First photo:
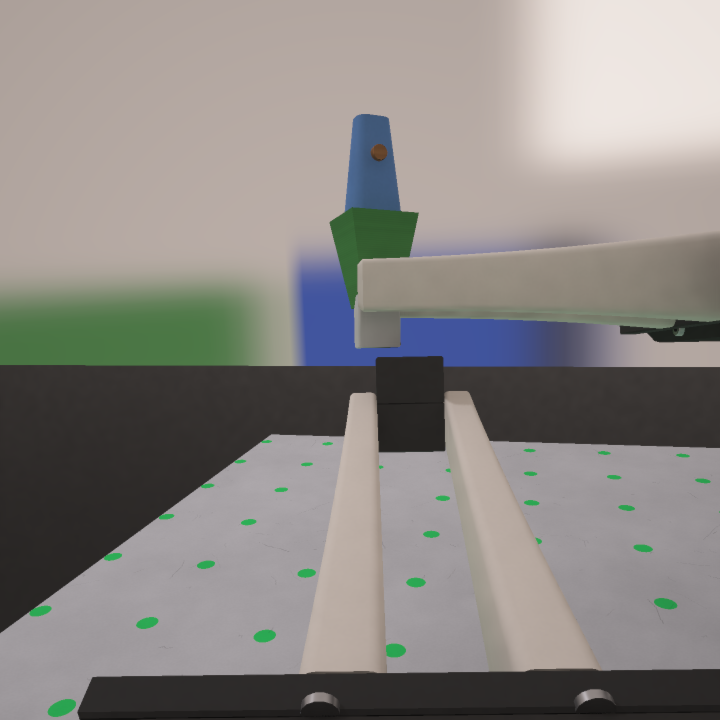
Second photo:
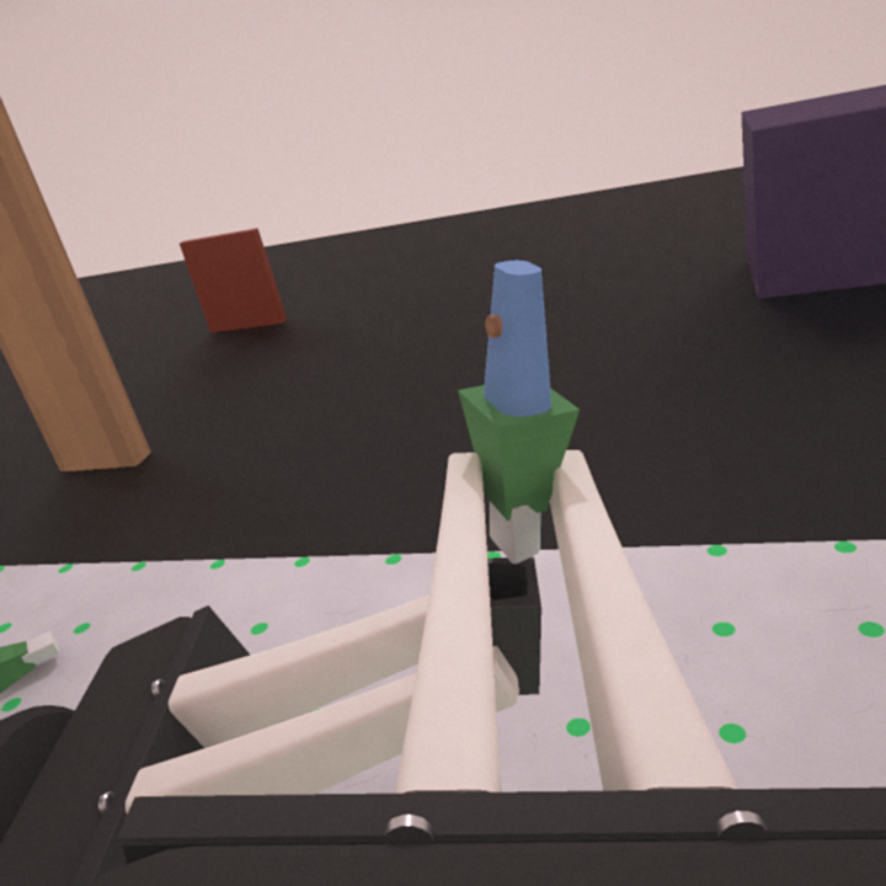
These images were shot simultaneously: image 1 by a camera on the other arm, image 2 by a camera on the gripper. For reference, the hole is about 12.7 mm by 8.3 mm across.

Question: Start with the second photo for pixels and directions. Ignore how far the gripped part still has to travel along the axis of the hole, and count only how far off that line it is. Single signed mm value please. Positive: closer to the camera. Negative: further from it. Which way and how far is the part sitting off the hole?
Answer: -8.6
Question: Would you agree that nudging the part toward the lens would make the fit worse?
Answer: No
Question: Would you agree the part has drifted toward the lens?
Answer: No
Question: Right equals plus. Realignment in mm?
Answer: -1.7 mm
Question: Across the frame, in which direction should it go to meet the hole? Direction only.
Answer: left
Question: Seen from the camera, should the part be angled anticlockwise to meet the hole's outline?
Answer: No
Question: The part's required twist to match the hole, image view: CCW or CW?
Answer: CW
